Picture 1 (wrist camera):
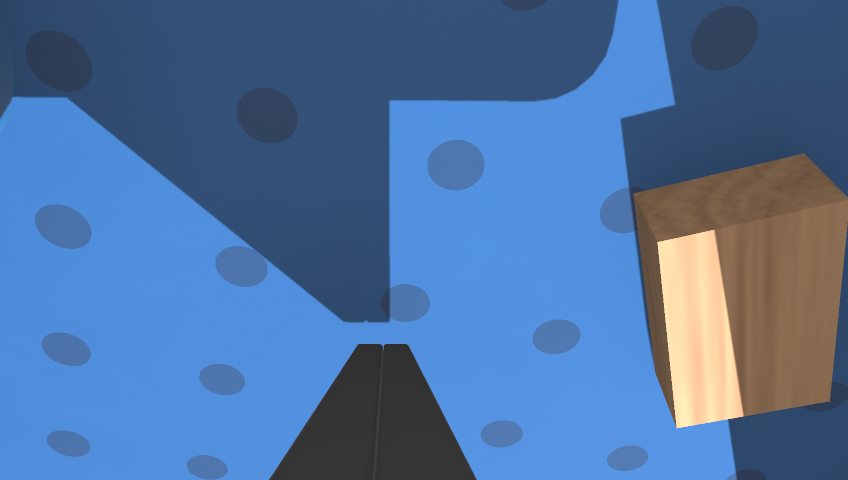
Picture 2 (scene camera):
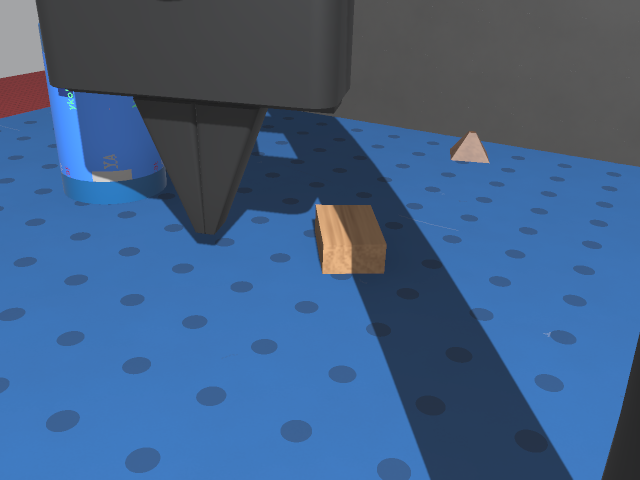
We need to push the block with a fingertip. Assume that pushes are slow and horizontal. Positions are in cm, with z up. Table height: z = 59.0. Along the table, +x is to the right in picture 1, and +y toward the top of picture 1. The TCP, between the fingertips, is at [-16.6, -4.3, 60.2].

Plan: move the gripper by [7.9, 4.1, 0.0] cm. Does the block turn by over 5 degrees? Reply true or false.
true

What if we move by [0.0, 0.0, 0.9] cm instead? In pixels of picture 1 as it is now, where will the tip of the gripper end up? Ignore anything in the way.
[382, 401]
